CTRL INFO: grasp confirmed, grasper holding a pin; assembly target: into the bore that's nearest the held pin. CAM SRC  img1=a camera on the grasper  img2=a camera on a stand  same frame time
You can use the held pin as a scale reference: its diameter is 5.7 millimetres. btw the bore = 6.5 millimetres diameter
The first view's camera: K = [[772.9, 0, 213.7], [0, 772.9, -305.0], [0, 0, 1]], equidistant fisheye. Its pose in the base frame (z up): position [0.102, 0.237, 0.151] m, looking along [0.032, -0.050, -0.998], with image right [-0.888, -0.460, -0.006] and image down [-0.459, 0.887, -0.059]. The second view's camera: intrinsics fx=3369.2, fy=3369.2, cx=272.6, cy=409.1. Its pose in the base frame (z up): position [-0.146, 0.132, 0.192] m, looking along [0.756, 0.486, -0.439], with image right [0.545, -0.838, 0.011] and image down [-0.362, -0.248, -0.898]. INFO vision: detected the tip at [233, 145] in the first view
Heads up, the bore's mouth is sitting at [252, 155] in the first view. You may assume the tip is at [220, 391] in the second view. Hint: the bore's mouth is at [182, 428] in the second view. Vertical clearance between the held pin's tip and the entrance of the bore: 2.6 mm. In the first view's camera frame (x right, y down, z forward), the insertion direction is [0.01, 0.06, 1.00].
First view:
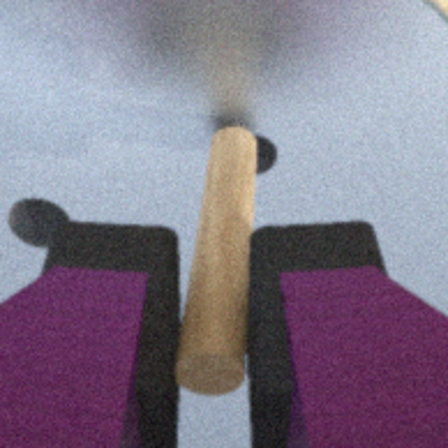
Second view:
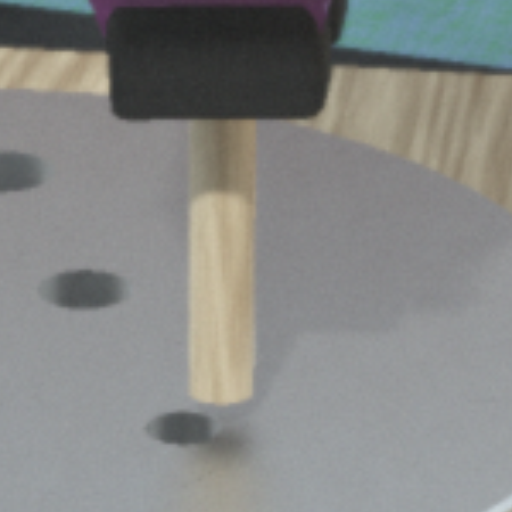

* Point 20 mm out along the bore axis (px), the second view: [182, 218]

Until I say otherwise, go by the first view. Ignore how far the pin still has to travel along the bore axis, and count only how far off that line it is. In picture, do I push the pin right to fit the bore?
Yes

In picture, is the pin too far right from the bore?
No
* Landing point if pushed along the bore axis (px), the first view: [233, 135]

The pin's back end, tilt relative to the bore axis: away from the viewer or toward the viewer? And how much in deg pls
0°

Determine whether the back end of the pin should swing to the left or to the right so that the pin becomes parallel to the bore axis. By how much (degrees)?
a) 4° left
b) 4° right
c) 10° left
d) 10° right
b

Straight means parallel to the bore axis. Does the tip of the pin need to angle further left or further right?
Further left
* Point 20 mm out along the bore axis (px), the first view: [259, 244]
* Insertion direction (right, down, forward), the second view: [-0.01, 0.90, 0.44]
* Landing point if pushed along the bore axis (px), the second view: [220, 417]
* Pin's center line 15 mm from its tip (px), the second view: [222, 230]

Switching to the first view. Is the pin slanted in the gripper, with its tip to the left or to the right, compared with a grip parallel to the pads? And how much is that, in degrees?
4° right
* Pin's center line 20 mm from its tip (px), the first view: [224, 237]

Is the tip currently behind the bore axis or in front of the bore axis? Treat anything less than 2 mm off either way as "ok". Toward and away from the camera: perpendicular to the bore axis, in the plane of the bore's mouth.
In front

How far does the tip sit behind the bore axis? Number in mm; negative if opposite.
-3.2

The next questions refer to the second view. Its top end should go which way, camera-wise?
Toward the camera.

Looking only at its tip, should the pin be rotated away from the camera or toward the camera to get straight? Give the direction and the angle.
Away from the camera, 4°
